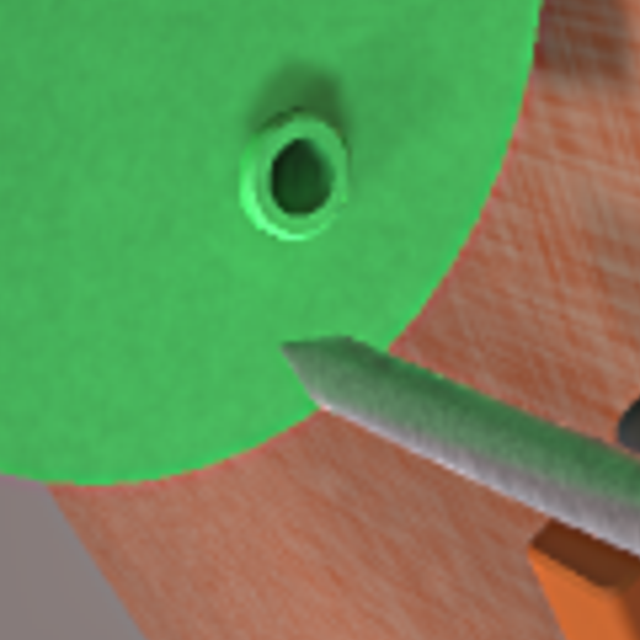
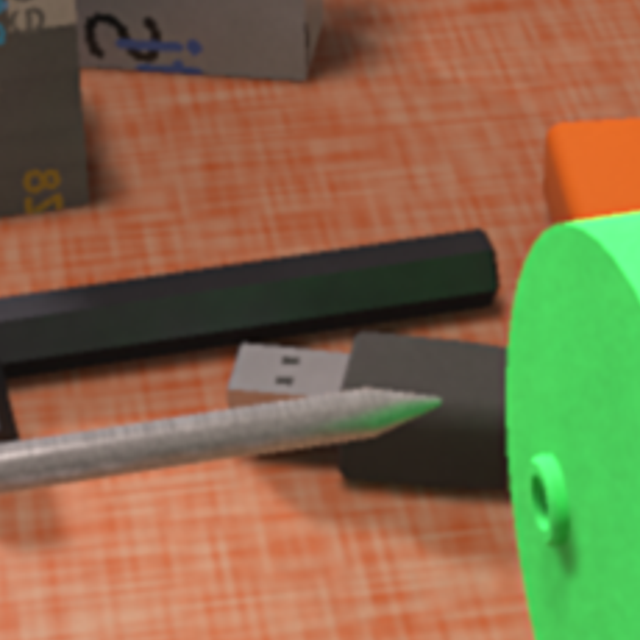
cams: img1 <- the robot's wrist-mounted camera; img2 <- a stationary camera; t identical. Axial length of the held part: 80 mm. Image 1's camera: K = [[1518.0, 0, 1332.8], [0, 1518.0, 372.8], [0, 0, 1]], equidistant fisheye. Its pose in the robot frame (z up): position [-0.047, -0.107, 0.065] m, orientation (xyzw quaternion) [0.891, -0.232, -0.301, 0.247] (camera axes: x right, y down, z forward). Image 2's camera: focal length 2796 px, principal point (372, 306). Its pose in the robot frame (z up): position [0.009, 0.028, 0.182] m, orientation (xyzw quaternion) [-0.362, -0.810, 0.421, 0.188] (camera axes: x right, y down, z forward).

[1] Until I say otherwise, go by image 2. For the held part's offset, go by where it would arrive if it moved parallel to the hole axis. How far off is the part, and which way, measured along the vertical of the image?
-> 9.9 mm toward the top
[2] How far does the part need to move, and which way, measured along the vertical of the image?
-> 9.9 mm toward the bottom
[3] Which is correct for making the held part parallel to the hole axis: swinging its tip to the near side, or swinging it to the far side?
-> far side
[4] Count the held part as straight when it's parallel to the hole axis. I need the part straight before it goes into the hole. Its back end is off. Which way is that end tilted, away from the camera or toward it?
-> Away from the camera.
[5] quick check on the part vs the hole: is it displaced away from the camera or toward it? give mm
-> toward the camera, 1.4 mm
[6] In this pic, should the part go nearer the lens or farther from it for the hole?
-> Farther
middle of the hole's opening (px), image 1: (302, 177)
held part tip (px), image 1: (284, 348)
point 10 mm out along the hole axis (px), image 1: (378, 196)
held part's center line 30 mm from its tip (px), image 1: (605, 489)
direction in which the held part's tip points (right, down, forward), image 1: [-0.91, -0.22, 0.35]
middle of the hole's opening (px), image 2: (539, 502)
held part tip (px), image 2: (440, 401)
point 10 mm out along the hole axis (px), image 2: (427, 521)
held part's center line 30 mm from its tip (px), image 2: (90, 455)
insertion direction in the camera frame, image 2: [0.97, -0.15, 0.21]
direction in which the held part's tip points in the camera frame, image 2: [0.97, -0.14, 0.18]
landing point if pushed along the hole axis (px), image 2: (524, 387)
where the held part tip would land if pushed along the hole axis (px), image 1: (232, 324)
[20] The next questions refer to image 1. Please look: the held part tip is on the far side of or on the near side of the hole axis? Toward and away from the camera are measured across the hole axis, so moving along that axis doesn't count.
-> near side
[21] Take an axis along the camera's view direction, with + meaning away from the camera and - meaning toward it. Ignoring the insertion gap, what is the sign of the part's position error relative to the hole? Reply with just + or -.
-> -
